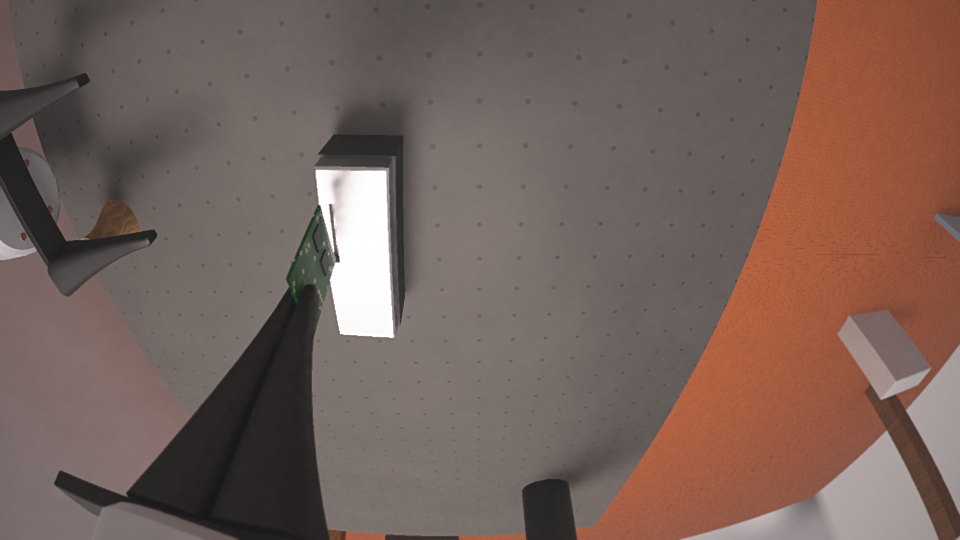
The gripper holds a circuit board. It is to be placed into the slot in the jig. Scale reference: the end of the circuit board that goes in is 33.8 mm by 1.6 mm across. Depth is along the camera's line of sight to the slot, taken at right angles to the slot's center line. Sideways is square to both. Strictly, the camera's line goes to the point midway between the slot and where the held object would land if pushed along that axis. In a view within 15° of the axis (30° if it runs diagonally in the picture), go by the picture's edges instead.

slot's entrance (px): (334, 234)
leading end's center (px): (327, 234)
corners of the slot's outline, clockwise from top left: (327, 203), (333, 203), (340, 263), (335, 262)
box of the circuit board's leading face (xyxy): [317, 204, 336, 260]
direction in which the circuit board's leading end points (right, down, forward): [-0.03, -0.68, 0.73]
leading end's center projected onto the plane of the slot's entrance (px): (332, 223)
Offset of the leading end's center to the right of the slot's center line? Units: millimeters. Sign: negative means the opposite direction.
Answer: -3.2
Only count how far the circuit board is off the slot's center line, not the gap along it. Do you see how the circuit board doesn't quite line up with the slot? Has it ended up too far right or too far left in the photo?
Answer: It's ended up too far left.
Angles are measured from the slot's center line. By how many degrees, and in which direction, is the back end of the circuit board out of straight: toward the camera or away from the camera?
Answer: 5°, away from the camera
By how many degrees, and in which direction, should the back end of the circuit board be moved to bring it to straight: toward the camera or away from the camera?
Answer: 5°, toward the camera
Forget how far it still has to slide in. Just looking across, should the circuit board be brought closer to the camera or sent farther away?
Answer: farther away
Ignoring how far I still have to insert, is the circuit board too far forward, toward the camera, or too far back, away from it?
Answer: It's too far forward.
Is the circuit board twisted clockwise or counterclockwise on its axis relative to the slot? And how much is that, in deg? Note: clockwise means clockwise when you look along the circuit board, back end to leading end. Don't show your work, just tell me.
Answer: counterclockwise, 5°
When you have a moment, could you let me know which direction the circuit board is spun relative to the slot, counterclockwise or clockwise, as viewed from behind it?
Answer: Counterclockwise
